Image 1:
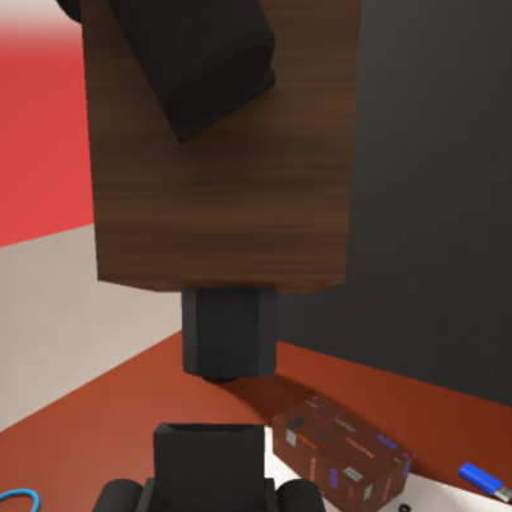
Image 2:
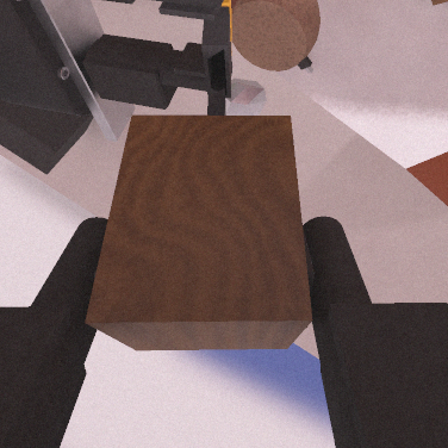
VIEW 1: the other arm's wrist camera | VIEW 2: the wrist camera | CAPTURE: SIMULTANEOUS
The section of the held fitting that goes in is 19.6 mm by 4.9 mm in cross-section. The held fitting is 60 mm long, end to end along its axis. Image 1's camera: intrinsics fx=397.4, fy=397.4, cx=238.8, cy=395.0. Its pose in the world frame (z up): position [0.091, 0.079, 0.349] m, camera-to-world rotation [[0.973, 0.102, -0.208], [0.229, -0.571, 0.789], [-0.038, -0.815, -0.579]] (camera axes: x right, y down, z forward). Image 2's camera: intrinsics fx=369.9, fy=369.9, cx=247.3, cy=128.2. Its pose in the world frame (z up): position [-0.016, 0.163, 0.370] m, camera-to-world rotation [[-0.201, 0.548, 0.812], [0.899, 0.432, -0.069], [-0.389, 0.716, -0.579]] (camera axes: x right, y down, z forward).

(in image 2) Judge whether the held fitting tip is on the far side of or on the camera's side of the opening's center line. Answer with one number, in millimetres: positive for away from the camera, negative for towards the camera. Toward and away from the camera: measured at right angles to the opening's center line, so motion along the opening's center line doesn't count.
4
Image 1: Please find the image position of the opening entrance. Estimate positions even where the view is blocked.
(210, 428)
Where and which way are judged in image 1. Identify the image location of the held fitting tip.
(228, 375)
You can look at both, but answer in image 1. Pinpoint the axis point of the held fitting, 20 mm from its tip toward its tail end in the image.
(228, 273)
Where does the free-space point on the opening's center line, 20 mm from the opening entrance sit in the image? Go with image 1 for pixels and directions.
(210, 331)
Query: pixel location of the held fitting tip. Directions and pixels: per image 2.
(217, 109)
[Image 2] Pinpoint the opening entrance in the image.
(217, 74)
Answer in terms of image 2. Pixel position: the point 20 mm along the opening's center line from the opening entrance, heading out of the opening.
(214, 125)
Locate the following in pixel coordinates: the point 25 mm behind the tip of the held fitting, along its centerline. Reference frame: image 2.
(214, 184)
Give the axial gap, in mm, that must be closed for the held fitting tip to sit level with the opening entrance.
11 mm
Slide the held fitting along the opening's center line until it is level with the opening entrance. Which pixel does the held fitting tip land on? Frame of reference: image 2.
(219, 82)
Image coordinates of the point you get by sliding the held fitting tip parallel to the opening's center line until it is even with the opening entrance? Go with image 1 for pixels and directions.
(228, 428)
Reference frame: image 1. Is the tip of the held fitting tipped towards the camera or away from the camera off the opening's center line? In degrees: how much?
0 deg
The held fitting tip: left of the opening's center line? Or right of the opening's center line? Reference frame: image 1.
Right
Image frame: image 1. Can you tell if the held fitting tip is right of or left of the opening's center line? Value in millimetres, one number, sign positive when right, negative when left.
4
